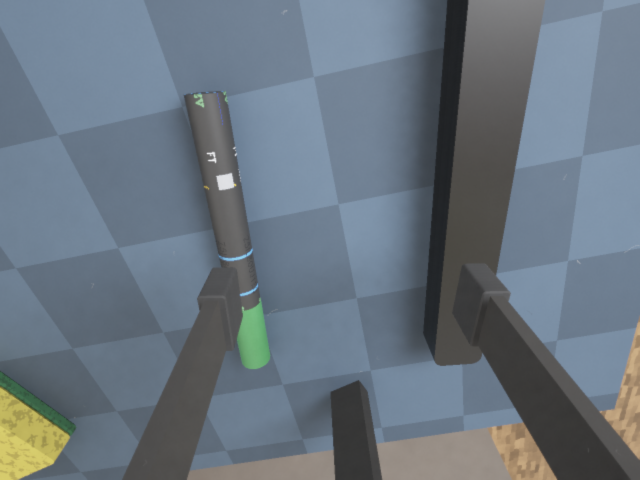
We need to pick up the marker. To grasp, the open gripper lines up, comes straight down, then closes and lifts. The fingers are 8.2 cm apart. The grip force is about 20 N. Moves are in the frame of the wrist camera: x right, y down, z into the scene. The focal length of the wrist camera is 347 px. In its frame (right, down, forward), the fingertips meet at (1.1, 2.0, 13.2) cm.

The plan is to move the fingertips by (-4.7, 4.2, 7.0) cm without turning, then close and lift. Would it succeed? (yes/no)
yes
